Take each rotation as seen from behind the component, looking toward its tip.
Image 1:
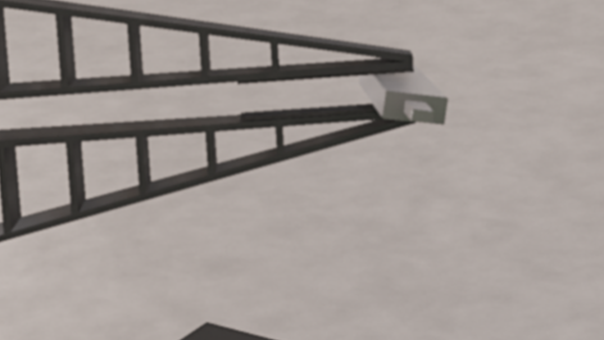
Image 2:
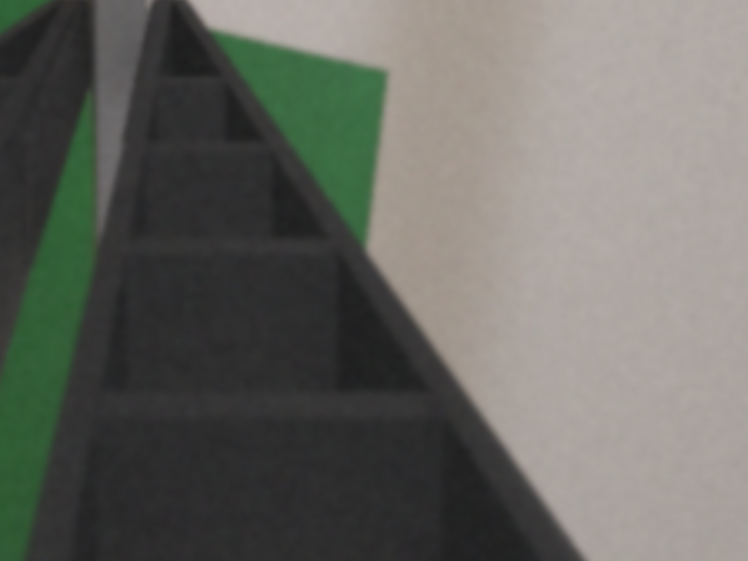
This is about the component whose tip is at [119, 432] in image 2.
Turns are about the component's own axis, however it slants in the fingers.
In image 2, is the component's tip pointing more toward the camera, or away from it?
Away
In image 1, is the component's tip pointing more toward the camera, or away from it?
Toward
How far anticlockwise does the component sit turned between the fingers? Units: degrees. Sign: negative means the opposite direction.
+11
